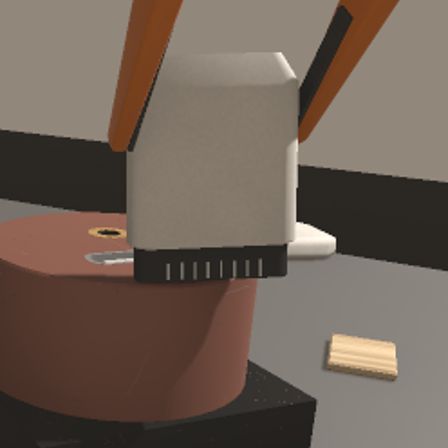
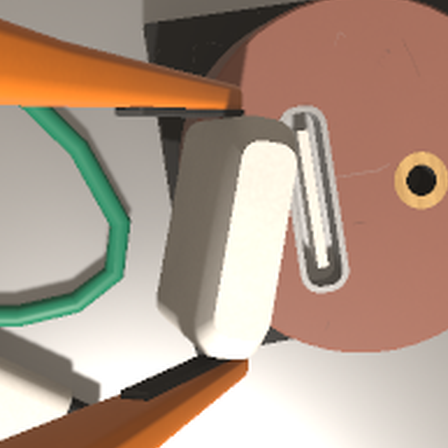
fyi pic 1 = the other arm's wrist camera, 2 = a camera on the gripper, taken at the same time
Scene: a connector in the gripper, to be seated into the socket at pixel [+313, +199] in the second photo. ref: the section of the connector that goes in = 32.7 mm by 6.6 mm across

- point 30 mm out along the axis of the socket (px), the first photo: [164, 128]
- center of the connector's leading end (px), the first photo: [210, 277]
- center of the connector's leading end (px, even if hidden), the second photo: [190, 218]
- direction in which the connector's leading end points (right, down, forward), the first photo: [0.03, 0.98, 0.17]
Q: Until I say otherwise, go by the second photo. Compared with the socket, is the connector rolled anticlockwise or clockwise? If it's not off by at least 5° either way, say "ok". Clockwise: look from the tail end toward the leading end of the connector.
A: clockwise
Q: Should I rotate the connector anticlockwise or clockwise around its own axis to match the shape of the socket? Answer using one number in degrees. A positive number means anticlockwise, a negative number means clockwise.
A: 20
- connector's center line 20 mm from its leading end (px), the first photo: [210, 183]
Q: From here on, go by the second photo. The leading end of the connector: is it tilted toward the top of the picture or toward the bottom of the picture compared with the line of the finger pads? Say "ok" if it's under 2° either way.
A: ok
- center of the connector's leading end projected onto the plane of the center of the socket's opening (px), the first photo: [209, 283]
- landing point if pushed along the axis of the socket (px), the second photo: [190, 217]
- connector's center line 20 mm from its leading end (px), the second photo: [214, 226]
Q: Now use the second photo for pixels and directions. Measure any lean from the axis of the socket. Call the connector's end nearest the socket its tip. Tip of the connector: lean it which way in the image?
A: Right
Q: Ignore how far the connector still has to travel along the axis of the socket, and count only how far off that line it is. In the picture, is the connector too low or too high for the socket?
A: It's too low in the picture.
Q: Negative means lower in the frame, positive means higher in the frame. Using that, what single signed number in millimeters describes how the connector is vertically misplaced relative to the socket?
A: -3.0 mm
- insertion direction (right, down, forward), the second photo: [-0.17, 0.00, 0.98]
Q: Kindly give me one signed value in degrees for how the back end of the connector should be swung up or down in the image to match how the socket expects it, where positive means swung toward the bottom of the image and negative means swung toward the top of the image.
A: +2°
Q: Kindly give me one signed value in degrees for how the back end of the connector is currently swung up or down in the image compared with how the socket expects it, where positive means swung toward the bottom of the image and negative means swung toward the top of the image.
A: -2°
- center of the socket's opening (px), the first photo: [153, 254]
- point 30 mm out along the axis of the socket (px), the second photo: [349, 216]
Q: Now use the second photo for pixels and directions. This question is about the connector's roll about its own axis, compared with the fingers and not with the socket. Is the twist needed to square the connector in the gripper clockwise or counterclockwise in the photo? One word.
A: counterclockwise
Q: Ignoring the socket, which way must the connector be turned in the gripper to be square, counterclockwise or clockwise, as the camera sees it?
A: It must be turned counterclockwise in the gripper.
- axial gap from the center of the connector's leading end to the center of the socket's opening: 1.4 mm
